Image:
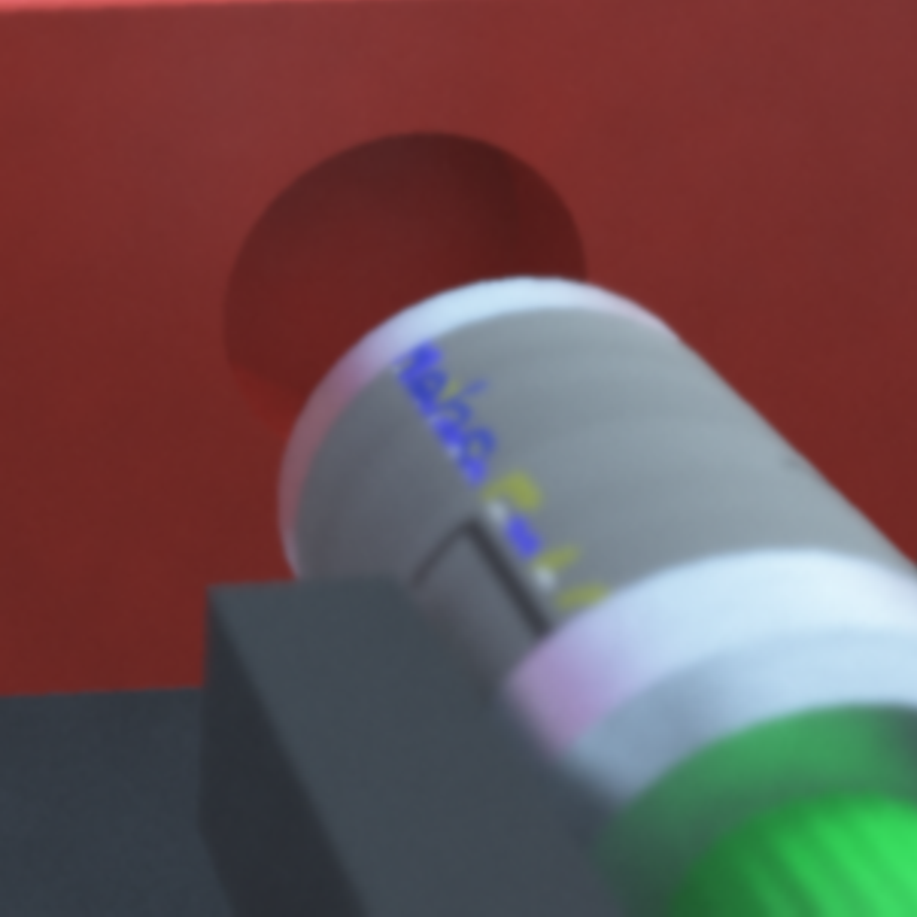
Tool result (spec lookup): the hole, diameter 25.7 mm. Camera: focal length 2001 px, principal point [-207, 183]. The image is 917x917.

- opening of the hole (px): [404, 306]
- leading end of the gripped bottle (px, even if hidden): [484, 463]
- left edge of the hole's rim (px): [223, 309]
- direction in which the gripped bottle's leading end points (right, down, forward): [-0.04, -0.36, 0.93]
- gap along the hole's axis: 27.1 mm
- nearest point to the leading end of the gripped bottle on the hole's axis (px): [559, 494]
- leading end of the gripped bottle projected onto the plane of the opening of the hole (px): [342, 279]

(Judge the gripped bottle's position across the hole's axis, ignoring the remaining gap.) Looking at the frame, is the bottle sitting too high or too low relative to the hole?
Too high

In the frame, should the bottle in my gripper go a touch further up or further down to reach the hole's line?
down

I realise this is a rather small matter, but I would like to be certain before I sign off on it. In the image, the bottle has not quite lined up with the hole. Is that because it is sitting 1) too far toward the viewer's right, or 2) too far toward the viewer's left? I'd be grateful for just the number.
2

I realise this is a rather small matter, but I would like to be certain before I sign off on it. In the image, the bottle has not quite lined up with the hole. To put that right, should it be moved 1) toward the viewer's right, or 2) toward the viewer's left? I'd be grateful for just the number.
1

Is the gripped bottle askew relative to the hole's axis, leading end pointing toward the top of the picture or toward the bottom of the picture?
up

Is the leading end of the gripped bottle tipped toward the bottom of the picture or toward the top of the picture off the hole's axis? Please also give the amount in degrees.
2 degrees up

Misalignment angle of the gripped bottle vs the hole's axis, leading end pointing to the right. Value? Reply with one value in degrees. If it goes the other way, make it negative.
0
